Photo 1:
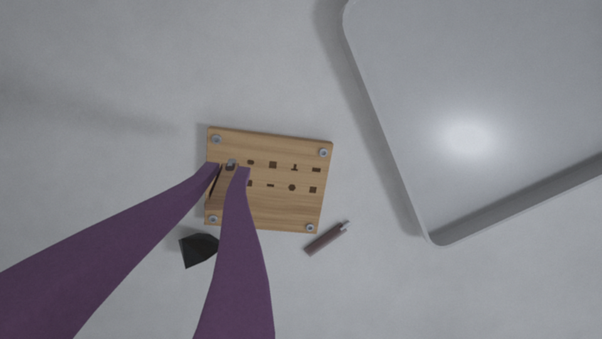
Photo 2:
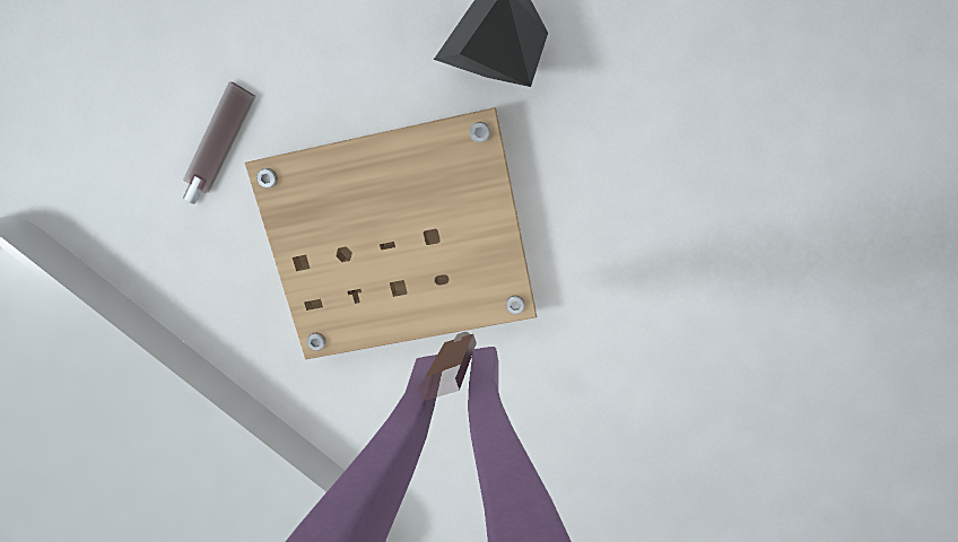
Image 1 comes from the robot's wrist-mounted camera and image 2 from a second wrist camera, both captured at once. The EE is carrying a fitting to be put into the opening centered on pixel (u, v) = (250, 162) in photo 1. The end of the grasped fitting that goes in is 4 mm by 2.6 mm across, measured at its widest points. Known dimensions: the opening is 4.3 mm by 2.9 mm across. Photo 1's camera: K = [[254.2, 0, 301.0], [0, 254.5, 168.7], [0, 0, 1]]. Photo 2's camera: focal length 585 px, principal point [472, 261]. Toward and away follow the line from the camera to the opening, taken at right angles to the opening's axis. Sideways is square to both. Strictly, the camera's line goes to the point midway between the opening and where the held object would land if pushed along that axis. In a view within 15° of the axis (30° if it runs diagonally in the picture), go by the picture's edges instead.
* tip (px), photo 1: [232, 160]
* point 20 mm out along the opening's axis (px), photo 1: [246, 173]
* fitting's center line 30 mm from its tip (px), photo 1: [219, 195]
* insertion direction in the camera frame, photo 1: [-0.08, -0.32, 0.94]
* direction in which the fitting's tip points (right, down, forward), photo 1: [-0.09, -0.45, 0.89]
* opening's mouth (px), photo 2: [441, 280]
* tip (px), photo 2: [463, 337]
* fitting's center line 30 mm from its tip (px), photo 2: [444, 376]
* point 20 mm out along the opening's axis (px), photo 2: [434, 302]
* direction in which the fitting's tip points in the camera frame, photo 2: [0.11, -0.13, 0.99]
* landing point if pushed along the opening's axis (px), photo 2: [468, 302]
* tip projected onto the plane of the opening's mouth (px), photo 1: [240, 147]
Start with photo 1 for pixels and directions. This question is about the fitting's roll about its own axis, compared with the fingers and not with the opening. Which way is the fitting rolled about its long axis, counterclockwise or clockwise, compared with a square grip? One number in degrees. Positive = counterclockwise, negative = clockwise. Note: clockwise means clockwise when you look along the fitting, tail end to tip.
8.7
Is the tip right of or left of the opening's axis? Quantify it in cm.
left, 0.86 cm
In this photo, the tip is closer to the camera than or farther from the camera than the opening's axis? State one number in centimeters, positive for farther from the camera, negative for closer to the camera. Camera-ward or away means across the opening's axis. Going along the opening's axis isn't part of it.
-0.56
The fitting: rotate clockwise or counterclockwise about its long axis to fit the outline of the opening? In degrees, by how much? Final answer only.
clockwise, 7.2°
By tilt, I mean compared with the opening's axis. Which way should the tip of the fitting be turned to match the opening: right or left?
Right
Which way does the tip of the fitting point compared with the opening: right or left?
Left
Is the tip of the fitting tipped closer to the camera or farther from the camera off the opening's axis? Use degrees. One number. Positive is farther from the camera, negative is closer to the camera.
-6.9
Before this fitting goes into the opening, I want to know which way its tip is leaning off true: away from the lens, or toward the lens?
Toward the lens
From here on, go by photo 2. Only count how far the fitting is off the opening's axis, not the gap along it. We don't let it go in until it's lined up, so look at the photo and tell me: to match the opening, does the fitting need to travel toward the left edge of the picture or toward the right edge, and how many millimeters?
Toward the left edge, 9.1 mm
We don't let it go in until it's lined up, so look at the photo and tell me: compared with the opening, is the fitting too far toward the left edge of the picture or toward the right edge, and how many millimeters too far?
Toward the right edge, 9.1 mm
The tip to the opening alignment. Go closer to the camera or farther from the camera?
closer
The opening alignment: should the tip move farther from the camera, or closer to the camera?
closer
